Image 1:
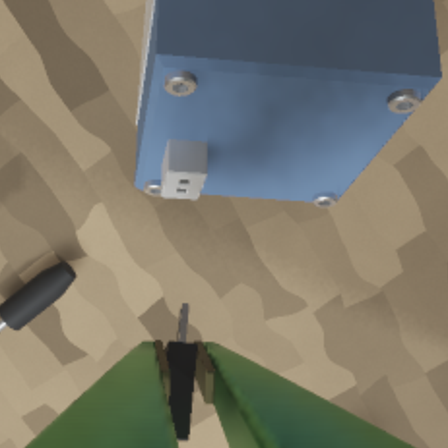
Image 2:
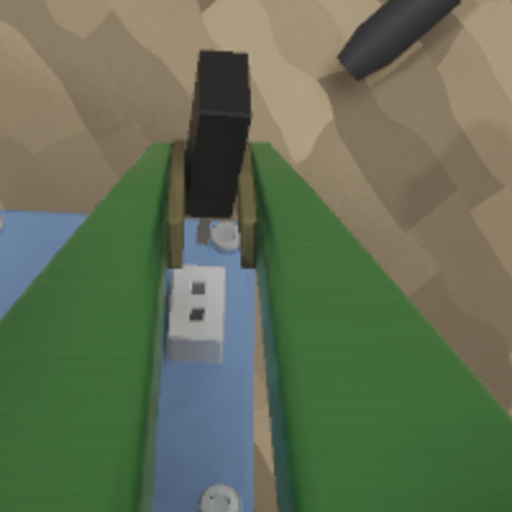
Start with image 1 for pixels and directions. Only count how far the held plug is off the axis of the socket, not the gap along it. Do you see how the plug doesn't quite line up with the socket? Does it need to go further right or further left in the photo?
It needs to go further left.
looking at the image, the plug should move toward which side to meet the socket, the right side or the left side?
the left side
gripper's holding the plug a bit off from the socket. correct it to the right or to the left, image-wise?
to the left
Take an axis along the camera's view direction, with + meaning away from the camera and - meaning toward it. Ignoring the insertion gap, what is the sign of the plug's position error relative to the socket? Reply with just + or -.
-
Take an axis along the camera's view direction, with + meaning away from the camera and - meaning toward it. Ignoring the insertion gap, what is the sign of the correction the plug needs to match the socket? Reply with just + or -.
+
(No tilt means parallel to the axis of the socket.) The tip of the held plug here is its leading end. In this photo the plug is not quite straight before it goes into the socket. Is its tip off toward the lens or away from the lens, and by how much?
Toward the lens, 4°
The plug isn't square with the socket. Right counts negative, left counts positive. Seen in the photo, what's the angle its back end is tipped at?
4°
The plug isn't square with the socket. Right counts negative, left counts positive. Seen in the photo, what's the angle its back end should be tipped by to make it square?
-4°
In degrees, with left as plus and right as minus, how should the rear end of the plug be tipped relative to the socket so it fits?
-4°
